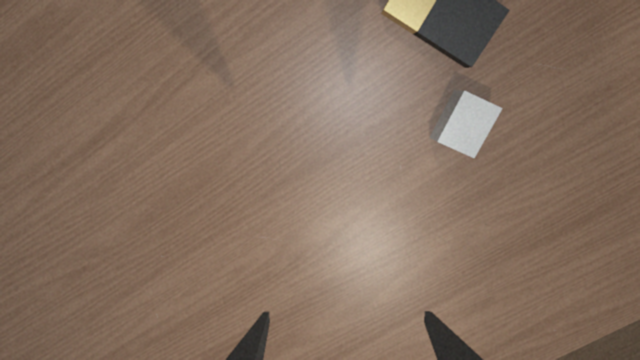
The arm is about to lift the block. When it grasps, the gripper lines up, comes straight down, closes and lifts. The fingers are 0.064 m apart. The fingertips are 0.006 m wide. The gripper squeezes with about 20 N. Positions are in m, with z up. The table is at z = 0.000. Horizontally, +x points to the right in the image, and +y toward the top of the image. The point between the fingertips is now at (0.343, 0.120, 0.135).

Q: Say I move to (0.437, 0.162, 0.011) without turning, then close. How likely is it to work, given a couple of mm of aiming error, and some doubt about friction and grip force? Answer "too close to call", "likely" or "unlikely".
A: unlikely

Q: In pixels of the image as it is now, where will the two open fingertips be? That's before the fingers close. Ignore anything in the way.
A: (421, 156) and (509, 156)

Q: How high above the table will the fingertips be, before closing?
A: 0.011 m

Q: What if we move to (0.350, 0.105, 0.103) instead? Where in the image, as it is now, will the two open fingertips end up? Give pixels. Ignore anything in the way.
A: (295, 301) and (419, 301)

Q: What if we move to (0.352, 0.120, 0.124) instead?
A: (294, 300) and (438, 300)

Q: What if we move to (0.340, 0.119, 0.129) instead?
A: (265, 309) and (413, 309)

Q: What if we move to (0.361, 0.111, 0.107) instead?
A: (316, 296) and (444, 295)

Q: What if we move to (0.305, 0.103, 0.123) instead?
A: (193, 331) and (331, 331)
